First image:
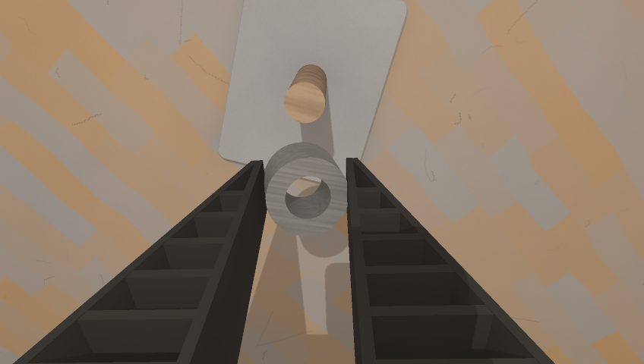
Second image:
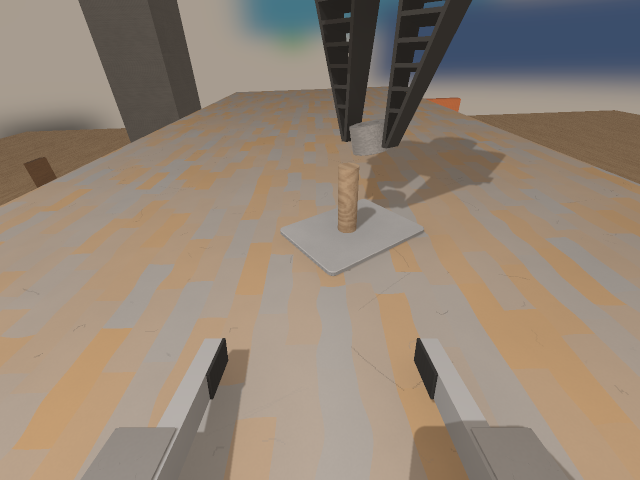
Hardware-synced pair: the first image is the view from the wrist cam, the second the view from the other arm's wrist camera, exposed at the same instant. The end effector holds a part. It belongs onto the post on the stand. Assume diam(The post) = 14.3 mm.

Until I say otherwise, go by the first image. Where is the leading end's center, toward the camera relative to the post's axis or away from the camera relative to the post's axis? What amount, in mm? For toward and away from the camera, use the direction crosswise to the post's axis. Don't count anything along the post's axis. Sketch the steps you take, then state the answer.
The first image: leading end at (301, 178), post at (304, 103)
The second image: leading end at (371, 150), post at (348, 166)
Let g be the gap along the axis, d the offset away from the first image's camera, and s the offset to the right in the first image
s ≈ 4.5 mm
In the first image it looks 26.0 mm out along the axis: 0.21 g + 0.97 d - 0.07 s = 26.0
In the second image it looks 10.9 mm out along the axis: 0.95 g + 0.21 d + 0.23 s = 10.9
Solving: g = 4.6 mm, d = 26.1 mm
=> 26.1 mm away

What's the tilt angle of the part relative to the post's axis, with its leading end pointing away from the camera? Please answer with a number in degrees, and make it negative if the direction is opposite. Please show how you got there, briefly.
Leading end at (301, 178)
10 mm back along its center line: (304, 188)
If it were straight, that would be at (299, 189)
The difference has a component of 2.1 px toward the camera
At about 2.7 px/mm, that's 2.1 / 2.7 = 0.8 mm
Its rear end leans asin(0.8 / 10) = 5° that way, so its leading end points away from the camera
=> 5

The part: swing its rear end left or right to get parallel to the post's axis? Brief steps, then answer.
Leading end at (301, 178)
10 mm back along its center line: (304, 188)
If it were straight, that would be at (299, 189)
The difference has a component of 5.1 px right
At about 2.95 px/mm, that's 5.1 / 2.95 = 1.7 mm
Its rear end leans asin(1.7 / 10) = 10° that way, so its leading end points left
=> Left
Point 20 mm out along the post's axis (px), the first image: (300, 116)
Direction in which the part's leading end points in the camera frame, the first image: [-0.16, -0.34, 0.92]
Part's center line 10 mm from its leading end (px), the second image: (370, 136)
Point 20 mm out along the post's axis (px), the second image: (349, 135)
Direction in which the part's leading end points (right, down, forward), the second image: [0.20, 0.87, 0.45]
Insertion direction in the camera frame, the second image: [0.03, 0.84, 0.54]
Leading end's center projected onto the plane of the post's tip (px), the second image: (371, 156)
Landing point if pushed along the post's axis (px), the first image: (302, 173)
